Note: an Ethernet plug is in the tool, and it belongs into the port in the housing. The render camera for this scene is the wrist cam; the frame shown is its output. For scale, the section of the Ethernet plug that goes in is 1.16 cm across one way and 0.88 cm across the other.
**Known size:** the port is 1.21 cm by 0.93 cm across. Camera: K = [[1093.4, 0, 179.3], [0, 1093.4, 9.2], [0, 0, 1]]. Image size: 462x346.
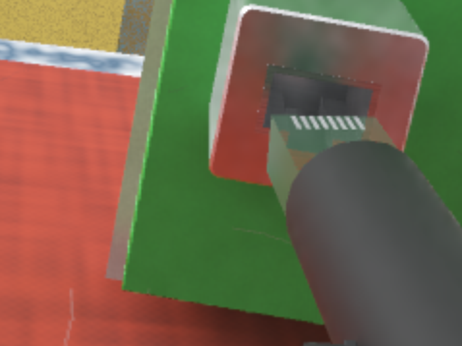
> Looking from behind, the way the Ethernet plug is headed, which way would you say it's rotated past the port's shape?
Counterclockwise.
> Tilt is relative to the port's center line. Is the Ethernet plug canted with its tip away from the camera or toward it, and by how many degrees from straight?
Tip toward the camera, 4°
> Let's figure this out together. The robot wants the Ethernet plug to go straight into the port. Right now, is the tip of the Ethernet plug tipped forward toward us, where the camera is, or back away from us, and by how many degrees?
Forward toward us, 4 degrees.
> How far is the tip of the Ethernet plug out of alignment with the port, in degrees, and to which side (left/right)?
7 degrees, left
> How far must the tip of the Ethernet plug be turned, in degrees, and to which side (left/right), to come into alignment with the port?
7 degrees, right
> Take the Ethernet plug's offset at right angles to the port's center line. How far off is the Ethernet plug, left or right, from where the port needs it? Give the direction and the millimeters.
0.7 mm left
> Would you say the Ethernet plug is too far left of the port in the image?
Yes
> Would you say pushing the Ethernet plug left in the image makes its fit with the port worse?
Yes
